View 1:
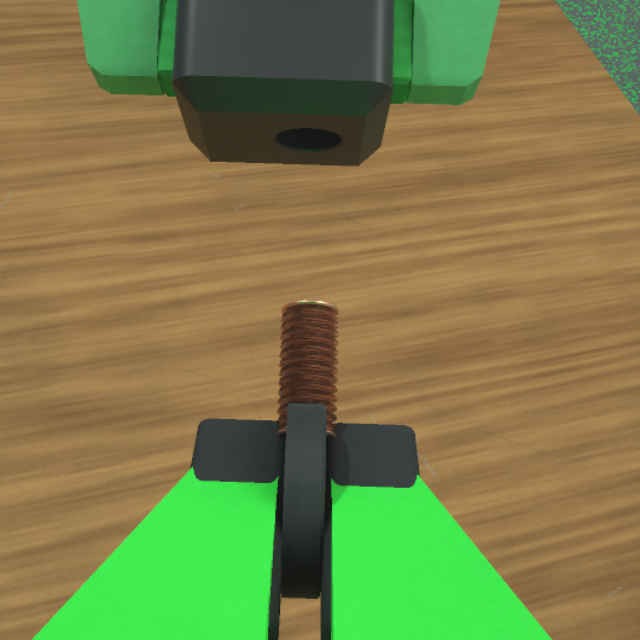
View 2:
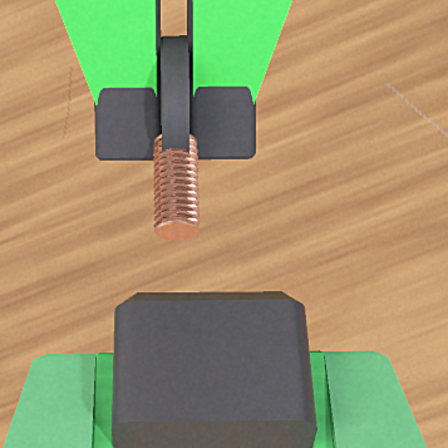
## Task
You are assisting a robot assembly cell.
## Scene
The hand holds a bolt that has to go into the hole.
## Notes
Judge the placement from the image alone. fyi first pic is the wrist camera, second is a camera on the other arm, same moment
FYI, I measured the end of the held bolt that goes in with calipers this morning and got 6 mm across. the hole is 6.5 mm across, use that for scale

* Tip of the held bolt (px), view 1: [310, 308]
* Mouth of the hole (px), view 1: [308, 140]
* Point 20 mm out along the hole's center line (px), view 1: [301, 339]
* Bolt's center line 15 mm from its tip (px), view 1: [305, 454]
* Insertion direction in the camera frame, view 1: [0.03, -0.98, 0.18]
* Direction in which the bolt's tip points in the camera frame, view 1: [0.03, -0.94, 0.34]
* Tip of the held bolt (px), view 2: [176, 232]
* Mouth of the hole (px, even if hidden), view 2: [185, 323]
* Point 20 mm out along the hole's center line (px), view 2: [182, 183]
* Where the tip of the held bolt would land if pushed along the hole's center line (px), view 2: [178, 344]
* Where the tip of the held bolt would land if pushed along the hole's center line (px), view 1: [315, 157]
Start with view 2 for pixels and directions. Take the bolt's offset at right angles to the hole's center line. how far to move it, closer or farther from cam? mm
closer, 5.0 mm
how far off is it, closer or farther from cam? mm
farther, 5.0 mm
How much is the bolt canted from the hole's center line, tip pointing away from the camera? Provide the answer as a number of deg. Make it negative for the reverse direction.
9
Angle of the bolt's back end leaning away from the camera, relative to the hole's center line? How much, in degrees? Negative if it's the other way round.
-9
